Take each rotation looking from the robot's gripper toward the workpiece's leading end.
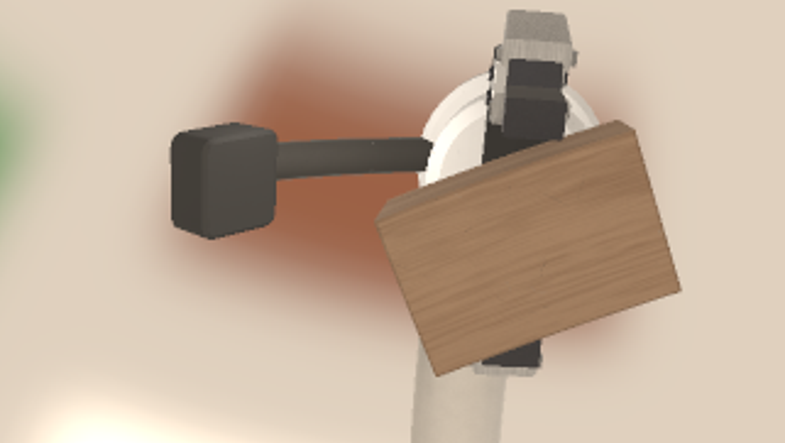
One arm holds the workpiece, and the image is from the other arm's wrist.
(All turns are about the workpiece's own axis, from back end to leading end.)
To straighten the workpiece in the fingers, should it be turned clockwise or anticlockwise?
anticlockwise
